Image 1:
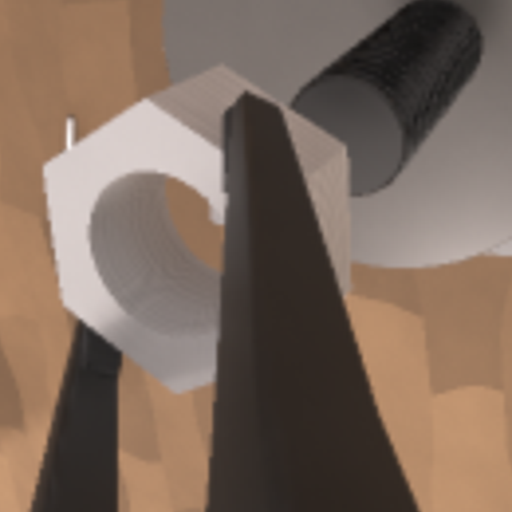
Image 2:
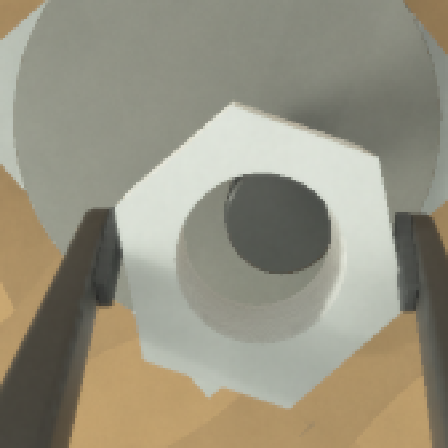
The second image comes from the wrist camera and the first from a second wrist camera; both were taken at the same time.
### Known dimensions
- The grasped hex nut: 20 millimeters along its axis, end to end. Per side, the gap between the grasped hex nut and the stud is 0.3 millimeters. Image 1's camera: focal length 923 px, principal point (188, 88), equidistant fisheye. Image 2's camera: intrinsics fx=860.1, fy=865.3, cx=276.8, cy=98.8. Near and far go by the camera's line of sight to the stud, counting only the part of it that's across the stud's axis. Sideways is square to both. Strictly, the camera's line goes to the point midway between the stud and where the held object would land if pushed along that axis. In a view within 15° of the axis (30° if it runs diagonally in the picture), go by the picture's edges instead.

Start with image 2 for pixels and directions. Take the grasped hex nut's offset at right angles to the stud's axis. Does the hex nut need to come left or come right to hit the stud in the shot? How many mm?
Right, 4 mm
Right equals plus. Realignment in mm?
4 mm
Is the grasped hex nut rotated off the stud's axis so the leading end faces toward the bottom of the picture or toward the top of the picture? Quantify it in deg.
Down, 4 degrees
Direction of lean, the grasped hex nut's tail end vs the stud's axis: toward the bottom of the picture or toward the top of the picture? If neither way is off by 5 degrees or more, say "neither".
neither
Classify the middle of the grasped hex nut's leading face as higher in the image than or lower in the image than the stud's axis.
Higher
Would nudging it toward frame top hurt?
Yes
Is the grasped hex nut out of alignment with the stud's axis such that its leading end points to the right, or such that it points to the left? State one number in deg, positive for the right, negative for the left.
-2
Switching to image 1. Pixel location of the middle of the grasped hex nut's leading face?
(233, 205)
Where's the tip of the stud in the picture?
(344, 138)
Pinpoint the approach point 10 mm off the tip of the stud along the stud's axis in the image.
(323, 159)
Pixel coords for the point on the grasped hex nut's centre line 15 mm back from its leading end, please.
(182, 241)
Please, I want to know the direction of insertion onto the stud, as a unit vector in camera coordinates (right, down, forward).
[0.49, -0.31, 0.81]
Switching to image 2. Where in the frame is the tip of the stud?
(281, 219)
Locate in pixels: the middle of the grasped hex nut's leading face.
(257, 232)
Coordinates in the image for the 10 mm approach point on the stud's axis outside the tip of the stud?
(282, 231)
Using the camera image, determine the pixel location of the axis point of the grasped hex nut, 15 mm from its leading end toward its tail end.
(260, 250)
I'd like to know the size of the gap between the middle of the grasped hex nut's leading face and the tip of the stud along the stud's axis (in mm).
30 mm
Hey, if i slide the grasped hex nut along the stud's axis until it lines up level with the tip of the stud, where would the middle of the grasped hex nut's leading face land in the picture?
(260, 194)
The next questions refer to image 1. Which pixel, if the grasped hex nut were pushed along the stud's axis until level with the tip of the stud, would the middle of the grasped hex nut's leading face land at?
(309, 135)
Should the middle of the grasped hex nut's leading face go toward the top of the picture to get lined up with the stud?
No
